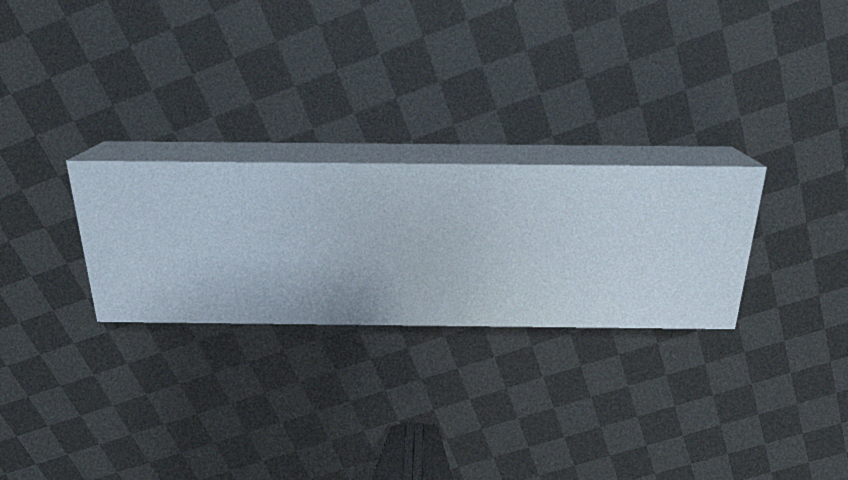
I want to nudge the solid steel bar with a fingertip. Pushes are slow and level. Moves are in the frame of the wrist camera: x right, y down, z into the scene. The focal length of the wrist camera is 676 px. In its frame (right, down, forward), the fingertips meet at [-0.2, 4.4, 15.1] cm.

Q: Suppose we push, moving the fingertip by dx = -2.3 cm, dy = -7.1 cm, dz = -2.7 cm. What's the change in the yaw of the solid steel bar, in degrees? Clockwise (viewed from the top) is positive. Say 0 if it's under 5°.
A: 38

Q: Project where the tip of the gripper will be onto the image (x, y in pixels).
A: [285, 95]
